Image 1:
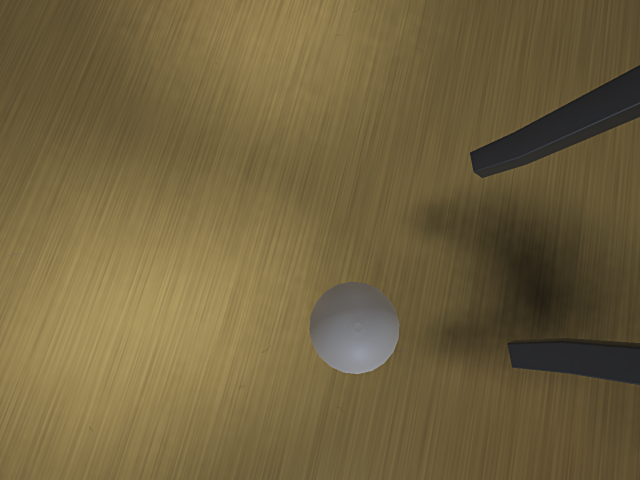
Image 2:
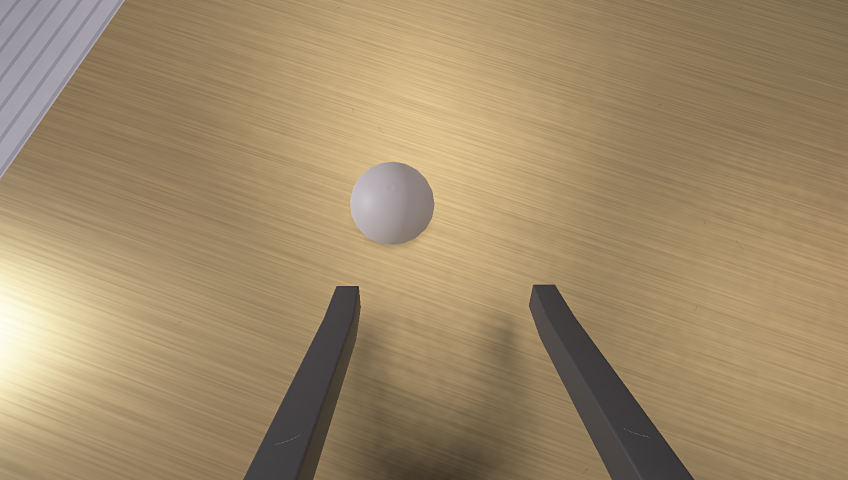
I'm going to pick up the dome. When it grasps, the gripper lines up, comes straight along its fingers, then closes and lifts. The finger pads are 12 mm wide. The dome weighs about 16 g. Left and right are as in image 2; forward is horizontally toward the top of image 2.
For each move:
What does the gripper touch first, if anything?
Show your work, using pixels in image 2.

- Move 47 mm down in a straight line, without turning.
Path of the gripper's tip: (445, 296) to (438, 309)
Height above the table: 46 mm to -2 mm
After 41 mm, a finger hits the table at (353, 317).
Answer: The table
